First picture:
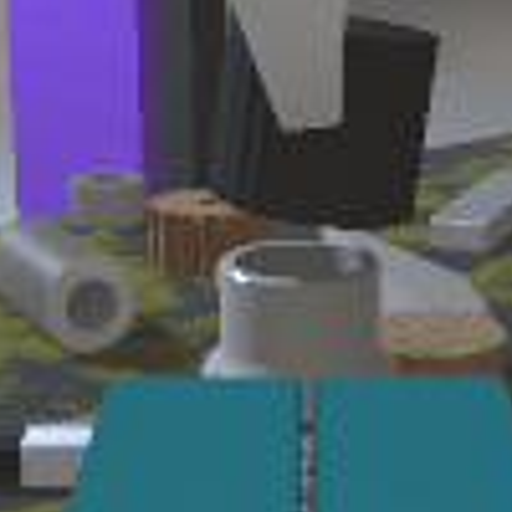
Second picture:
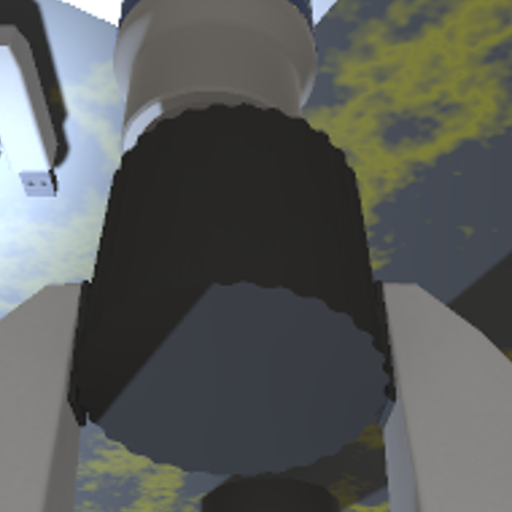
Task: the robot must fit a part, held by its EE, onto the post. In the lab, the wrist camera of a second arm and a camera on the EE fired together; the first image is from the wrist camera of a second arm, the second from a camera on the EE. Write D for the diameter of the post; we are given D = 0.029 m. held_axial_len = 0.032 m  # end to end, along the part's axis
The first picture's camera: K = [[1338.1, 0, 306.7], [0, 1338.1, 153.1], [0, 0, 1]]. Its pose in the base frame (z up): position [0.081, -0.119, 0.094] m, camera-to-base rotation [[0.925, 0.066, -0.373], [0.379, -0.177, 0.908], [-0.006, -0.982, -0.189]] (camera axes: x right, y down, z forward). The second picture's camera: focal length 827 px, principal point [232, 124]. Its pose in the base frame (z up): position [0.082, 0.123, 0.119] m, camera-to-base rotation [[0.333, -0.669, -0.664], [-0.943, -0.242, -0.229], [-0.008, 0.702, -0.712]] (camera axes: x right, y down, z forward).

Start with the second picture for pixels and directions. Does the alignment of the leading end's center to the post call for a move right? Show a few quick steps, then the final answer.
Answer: Leading end at [234, 204], post at [212, 156]
Gap along the axis ≈ 11.5 mm
Pushed straight on, it lands at [235, 147]
Its miss has a component of 22.8 px right
Scale that way ≈ 6.4 px/mm
Offset = 22.8 / 6.4 = 3.6 mm
So: No
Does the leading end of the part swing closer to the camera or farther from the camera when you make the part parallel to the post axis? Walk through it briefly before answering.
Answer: Leading end at [234, 204]
30 mm back along its center line: [230, 377]
If it were straight, that would be at [233, 397]
The difference has a component of 17.4 px closer to the camera
At about 4.14 px/mm, that's 17.4 / 4.14 = 4.2 mm
Its rear end leans asin(4.2 / 30) = 8° that way, so its leading end points farther from the camera
So: Closer
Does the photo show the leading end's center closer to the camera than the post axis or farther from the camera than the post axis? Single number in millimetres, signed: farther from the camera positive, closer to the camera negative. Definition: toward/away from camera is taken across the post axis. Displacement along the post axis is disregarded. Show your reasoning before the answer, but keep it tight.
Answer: The second picture: leading end at [234, 204], post at [212, 156]
The first picture: leading end at [310, 201], post at [299, 259]
Let g be the gap along the axis, d the offset away from the second picture's camera, and s the offset to the right in the second picture
s ≈ 3.6 mm
In the second picture it looks 6.8 mm out along the axis: 0.73 g + 0.68 d - 0.01 s = 6.8
In the first picture it looks 2.0 mm across the axis (right is positive): -1.0 d - 0.08 s = 2.0
Solving: g = 11.5 mm, d = -2.3 mm
So: -2.3
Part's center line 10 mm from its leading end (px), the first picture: [317, 146]
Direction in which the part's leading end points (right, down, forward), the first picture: [-0.13, 0.97, 0.18]
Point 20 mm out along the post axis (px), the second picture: [208, 260]
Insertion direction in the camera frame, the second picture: [0.01, -0.70, 0.71]
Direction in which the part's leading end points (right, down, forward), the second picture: [0.02, -0.60, 0.80]
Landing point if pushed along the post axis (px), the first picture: [310, 265]
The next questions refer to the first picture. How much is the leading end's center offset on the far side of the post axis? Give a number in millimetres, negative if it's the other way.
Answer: -3.7
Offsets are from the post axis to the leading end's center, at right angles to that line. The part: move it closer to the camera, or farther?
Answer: Farther
